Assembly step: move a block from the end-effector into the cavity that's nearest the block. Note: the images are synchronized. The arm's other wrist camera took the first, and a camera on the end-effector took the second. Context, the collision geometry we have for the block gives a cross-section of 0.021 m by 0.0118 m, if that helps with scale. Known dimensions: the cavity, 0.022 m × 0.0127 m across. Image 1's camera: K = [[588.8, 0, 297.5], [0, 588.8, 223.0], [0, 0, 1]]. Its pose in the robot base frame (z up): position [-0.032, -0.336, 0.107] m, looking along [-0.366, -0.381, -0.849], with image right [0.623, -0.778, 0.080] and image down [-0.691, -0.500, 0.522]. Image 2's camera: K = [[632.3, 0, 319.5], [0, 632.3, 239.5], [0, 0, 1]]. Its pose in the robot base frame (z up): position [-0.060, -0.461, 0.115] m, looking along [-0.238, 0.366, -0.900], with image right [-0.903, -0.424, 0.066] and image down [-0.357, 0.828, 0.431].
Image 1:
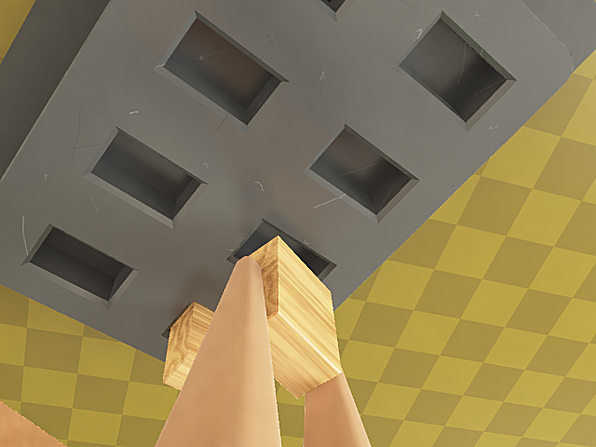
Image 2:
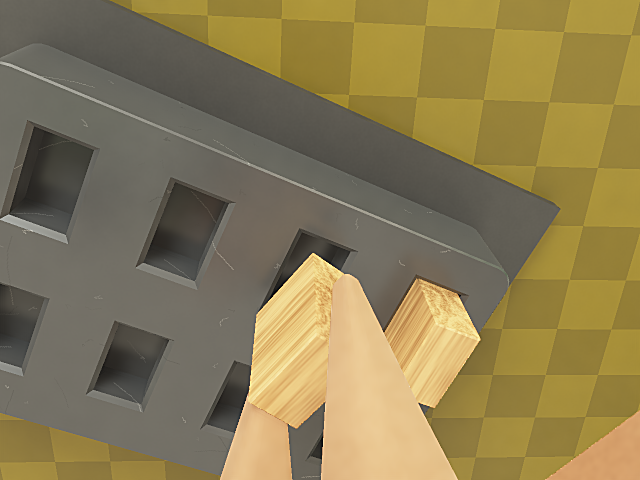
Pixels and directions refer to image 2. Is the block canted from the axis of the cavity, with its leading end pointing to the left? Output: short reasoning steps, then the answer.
Leading end at x=304, y=296
20 mm back along its center line: x=305, y=352
If it were straight, that would be at x=308, y=347
The difference has a component of 3.8 px to the left
At about 4.97 px/mm, that's 3.8 / 4.97 = 0.8 mm
Its tail end leans asin(0.8 / 20) = 2° that way, so its leading end points to the right
Final answer: no
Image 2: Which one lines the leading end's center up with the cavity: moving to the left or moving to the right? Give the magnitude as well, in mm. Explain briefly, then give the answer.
Leading end at x=304, y=296, cavity at x=307, y=282
Gap along the axis ≈ 7.2 mm
Pushed straight in, it lands at x=303, y=281
Its miss has a component of 4.3 px to the left
Scale that way ≈ 4.17 px/mm
Offset = 4.3 / 4.17 = 1.0 mm
Final answer: 1.0 mm right
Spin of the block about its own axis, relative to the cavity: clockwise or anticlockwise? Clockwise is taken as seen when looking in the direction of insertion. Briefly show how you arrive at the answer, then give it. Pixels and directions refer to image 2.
Across its leading end, its midline runs from x=284, y=283 to x=324, y=309
Matched to the cavity, that would run from x=280, y=287 to x=327, y=305
So it's rolled about 14° clockwise
Final answer: clockwise
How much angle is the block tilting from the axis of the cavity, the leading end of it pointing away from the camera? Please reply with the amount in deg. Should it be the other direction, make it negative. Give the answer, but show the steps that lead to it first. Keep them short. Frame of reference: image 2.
If it were straight, the block would be seen about 31° from end-on
It's seen about 34° from end-on
Its tail end leans 34 - 31 = 3° further from the camera, so its leading end points nearer to the camera
Final answer: -3
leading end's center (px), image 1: x=286, y=276
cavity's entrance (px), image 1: x=282, y=262
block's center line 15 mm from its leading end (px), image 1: x=287, y=313
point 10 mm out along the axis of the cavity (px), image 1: x=284, y=286
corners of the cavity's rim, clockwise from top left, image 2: x=302, y=234, x=351, y=254, x=312, y=326, x=265, y=309
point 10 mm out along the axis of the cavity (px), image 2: x=309, y=303
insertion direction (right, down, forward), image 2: [-0.07, -0.43, 0.90]
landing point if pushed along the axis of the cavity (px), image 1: x=284, y=259
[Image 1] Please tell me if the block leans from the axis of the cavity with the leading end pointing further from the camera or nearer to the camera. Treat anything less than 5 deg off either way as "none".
none
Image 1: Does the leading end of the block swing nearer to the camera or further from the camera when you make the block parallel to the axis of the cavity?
nearer
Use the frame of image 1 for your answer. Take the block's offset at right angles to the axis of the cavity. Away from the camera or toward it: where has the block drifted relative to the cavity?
Toward it
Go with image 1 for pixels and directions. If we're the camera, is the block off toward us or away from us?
toward us
